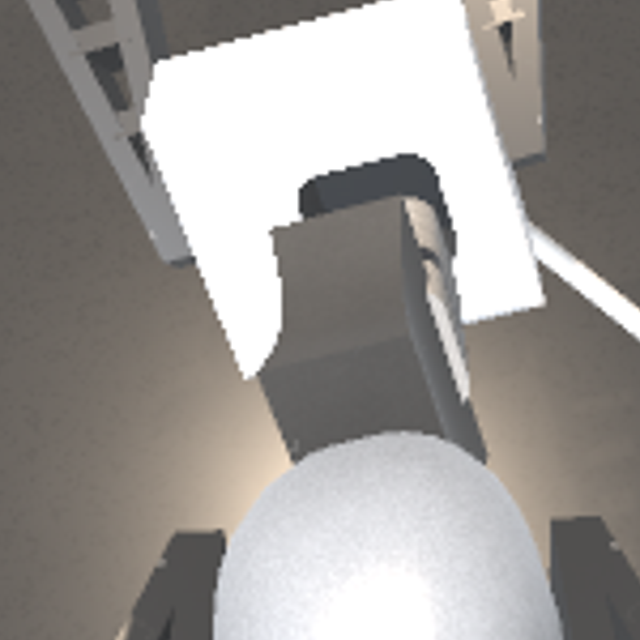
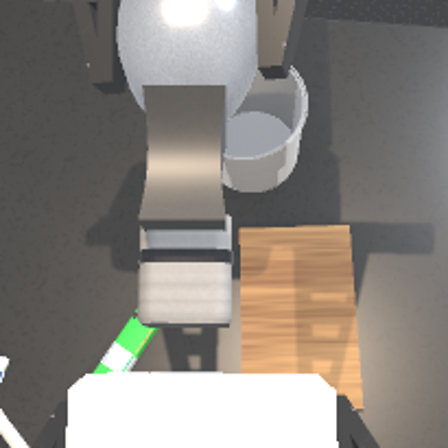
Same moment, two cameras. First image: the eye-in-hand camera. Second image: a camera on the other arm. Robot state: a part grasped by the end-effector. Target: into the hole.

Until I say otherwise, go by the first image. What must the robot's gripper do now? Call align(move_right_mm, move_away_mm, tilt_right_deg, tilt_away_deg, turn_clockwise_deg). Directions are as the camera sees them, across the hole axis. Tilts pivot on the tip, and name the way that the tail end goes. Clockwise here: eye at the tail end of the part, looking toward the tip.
align(0.0, -0.1, 0, 0, 0)

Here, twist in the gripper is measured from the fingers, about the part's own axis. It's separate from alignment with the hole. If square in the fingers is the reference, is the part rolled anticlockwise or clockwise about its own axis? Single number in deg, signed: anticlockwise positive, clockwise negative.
+15

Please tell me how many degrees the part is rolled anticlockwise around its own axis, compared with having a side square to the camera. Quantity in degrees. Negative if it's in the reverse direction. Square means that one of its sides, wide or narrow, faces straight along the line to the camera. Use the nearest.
+14
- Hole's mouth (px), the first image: x=378, y=223
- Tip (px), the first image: x=379, y=262
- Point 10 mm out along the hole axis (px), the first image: x=379, y=269
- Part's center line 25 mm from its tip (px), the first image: x=384, y=397
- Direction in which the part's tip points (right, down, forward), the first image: [-0.03, -0.43, 0.90]
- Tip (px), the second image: x=186, y=325
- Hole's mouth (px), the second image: x=185, y=373
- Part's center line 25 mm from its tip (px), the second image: x=187, y=193
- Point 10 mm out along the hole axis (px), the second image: x=186, y=317
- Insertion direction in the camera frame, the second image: [0.00, 0.96, -0.26]
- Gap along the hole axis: 8.6 mm
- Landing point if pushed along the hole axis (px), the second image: x=185, y=373
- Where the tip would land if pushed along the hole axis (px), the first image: x=378, y=224
